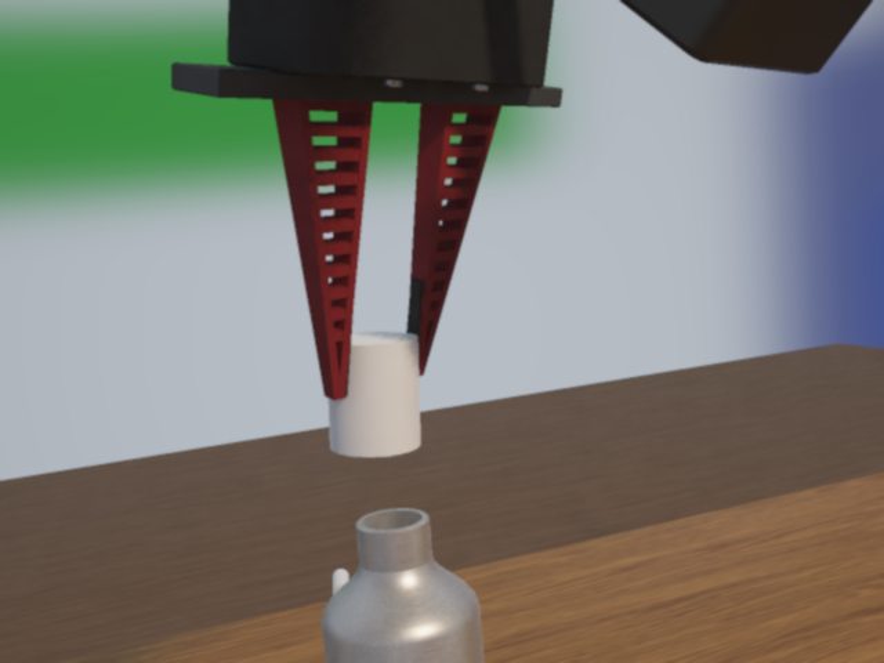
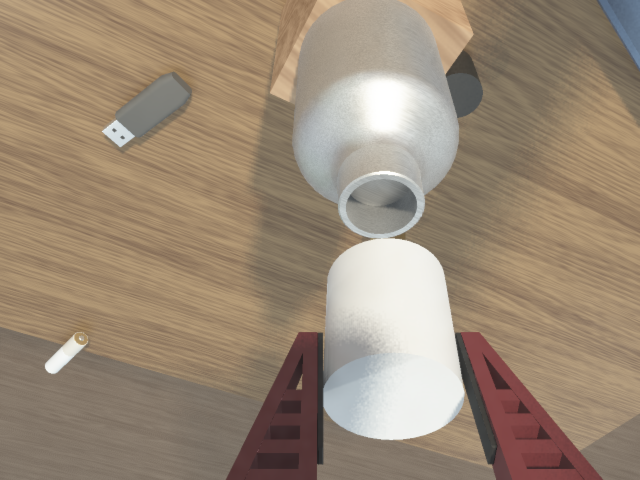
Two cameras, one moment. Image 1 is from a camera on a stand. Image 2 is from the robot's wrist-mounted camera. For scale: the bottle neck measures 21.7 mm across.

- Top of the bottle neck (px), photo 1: (392, 519)
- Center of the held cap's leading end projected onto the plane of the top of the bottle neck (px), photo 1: (382, 517)
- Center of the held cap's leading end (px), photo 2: (385, 282)
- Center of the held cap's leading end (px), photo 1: (375, 445)
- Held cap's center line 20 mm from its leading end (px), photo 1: (373, 378)
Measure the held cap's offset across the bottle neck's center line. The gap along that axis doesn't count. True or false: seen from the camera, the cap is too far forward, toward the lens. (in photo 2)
False
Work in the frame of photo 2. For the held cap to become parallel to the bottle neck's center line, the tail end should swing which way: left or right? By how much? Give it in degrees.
1 degree right
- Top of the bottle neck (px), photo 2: (381, 207)
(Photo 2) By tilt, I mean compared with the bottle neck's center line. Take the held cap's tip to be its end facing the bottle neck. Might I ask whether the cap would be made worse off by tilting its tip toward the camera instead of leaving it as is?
No
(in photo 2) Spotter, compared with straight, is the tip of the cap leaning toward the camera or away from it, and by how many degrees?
Away from the camera, 4°
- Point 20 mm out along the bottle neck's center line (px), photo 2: (386, 264)
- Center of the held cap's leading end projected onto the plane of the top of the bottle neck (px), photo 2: (379, 220)
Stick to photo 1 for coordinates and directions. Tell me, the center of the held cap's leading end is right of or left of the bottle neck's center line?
Left
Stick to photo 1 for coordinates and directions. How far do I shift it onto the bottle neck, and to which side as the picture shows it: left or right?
2.8 mm to the right
